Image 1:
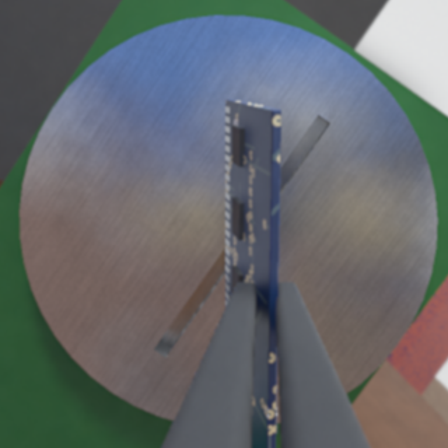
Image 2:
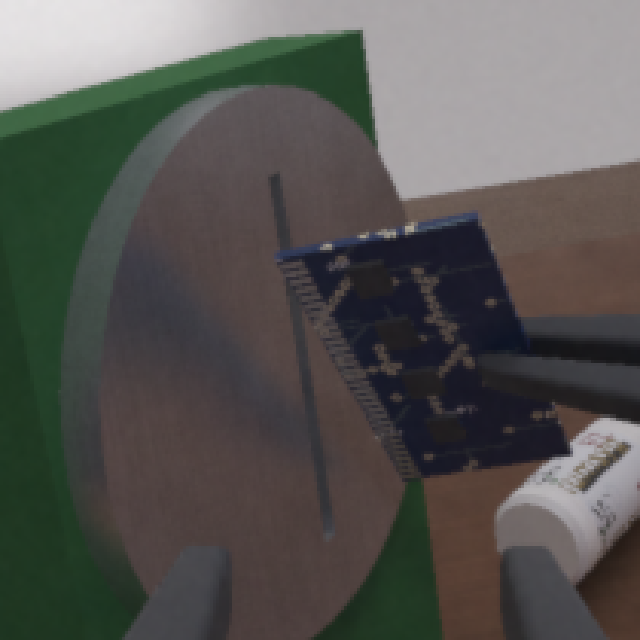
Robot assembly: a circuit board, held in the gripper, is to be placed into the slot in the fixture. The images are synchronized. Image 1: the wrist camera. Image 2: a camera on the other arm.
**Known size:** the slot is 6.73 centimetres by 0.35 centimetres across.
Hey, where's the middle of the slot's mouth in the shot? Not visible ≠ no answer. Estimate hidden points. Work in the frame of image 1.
(240, 239)

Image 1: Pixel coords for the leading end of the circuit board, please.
(228, 251)

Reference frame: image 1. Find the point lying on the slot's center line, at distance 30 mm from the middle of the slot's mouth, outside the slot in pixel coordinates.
(228, 273)

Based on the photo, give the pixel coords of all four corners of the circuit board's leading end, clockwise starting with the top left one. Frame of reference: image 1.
(225, 105), (232, 105), (231, 385), (224, 386)

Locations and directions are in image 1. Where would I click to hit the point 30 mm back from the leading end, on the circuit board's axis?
(270, 304)

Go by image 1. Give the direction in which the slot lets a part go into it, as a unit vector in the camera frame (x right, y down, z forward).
[0.03, -0.09, 1.00]

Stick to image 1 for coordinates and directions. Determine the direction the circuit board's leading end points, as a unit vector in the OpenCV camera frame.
[-0.29, -0.16, 0.94]

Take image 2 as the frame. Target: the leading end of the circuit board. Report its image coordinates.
(344, 378)

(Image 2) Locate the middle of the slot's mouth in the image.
(303, 363)

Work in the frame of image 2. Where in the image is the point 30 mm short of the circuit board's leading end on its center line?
(517, 348)

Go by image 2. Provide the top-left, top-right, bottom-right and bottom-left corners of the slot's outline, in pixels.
(268, 176), (280, 171), (335, 534), (325, 543)

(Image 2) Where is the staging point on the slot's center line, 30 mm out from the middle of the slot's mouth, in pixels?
(457, 373)

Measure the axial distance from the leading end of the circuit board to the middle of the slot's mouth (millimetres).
8.8 mm

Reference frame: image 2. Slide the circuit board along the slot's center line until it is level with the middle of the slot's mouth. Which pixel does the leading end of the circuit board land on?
(301, 375)

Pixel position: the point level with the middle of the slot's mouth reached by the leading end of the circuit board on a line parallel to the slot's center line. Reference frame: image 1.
(232, 242)

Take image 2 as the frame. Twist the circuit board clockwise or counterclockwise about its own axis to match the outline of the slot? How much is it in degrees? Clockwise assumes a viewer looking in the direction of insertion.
clockwise, 35 degrees

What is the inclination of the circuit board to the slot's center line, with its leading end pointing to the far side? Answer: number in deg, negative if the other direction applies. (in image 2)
-14

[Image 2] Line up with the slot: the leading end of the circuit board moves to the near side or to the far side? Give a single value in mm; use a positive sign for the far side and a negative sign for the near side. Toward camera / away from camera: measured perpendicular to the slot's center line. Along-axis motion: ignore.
0.3

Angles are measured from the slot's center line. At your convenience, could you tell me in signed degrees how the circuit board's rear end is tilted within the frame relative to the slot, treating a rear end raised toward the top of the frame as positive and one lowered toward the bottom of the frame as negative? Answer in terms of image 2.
+13°

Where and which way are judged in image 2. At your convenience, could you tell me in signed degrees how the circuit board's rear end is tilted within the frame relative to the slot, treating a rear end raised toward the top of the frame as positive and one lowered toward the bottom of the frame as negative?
+13°
